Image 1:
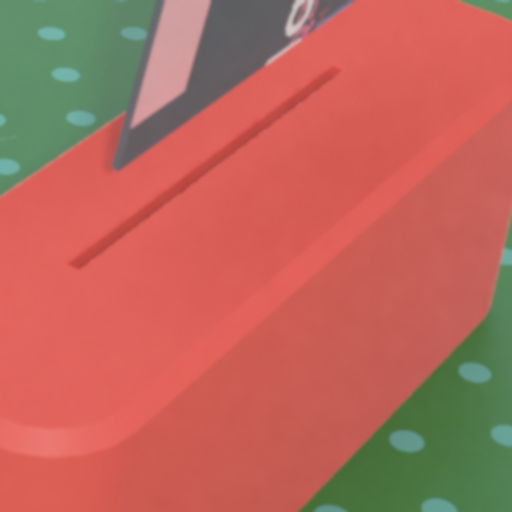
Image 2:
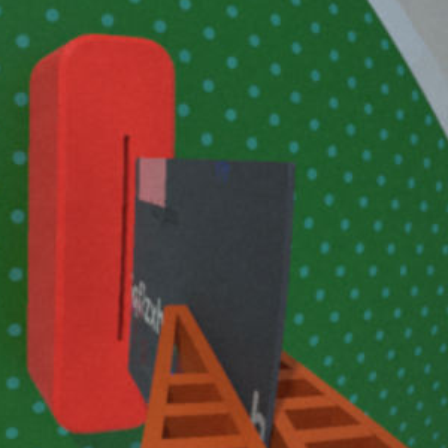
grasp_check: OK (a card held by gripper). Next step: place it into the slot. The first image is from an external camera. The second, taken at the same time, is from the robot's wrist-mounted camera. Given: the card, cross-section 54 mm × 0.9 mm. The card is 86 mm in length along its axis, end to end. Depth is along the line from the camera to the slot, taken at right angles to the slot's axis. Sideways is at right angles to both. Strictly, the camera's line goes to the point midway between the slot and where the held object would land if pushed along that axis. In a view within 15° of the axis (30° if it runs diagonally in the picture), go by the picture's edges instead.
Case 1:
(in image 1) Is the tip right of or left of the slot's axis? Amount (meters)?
right, 0.0027 m
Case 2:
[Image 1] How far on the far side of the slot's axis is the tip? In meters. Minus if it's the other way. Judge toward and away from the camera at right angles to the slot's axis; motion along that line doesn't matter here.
0.0047
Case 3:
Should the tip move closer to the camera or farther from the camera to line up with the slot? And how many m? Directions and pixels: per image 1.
closer, 0.0047 m
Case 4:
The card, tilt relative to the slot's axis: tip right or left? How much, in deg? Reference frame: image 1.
left, 8 deg
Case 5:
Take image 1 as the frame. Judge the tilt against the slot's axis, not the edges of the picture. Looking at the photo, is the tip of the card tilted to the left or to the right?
To the left.
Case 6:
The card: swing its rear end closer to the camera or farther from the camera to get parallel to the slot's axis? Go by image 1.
farther
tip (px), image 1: (254, 70)
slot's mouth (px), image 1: (217, 156)
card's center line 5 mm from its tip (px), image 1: (267, 30)
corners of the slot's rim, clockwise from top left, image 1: (71, 258), (329, 66), (340, 70), (84, 263)
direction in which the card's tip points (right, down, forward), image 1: [-0.25, 0.71, 0.66]
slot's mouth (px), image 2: (124, 240)
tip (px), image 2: (134, 266)
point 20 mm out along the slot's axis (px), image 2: (154, 252)
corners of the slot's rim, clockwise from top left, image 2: (124, 138), (129, 138), (123, 338), (118, 338)
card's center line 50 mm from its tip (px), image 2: (191, 317)
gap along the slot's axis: 0.0082 m
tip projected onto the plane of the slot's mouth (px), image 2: (122, 261)
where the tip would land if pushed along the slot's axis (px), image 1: (245, 138)
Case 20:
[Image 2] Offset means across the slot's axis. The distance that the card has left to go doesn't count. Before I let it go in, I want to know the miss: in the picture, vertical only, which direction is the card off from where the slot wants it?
Down
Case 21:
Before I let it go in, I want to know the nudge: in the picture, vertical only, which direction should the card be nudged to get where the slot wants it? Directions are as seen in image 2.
Up
